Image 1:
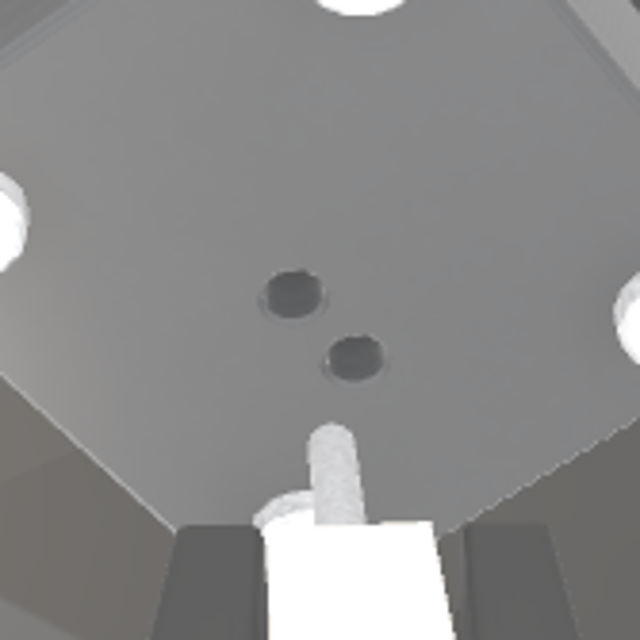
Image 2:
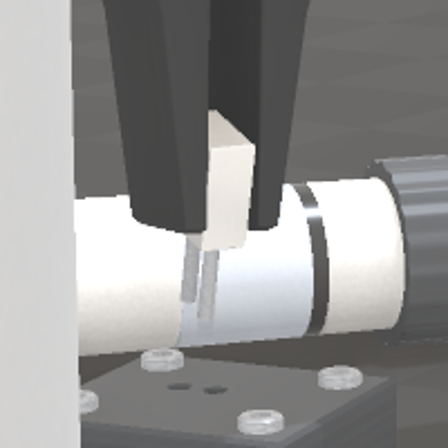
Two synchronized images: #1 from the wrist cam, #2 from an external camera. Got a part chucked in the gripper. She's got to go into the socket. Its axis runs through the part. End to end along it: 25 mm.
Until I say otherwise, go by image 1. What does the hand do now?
Tilt the part's tail end 14.8° away from the viewer, pivoting on its tip. Turn it 36.5° anticlockwise, as seen from its tail end. Then guide it straight in.
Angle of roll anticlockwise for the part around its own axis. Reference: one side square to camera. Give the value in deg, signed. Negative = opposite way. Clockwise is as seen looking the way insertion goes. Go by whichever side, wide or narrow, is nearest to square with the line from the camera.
-4.9
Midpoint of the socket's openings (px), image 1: (325, 330)
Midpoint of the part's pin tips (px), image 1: (332, 500)
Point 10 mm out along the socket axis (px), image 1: (339, 486)
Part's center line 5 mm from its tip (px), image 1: (339, 566)
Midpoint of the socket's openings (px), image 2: (197, 388)
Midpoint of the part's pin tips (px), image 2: (196, 308)
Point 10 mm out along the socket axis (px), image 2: (195, 313)
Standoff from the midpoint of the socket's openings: 10.5 mm
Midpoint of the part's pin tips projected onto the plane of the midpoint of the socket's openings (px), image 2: (198, 387)
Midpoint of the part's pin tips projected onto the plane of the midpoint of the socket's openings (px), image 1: (318, 335)
